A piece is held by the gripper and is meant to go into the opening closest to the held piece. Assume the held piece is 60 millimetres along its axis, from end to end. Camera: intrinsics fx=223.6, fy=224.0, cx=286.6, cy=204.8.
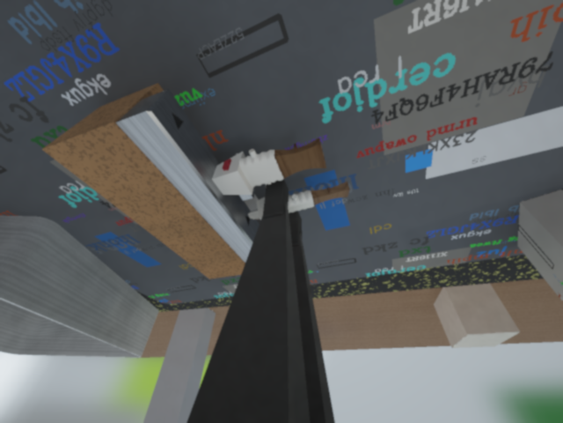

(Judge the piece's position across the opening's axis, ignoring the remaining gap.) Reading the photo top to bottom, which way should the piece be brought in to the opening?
Toward the bottom
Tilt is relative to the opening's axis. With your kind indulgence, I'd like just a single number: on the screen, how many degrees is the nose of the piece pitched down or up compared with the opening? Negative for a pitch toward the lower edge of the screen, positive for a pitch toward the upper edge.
-3°
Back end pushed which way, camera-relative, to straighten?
Toward the camera.
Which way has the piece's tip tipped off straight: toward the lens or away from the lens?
Toward the lens, by 9°.
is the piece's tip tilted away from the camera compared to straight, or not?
no
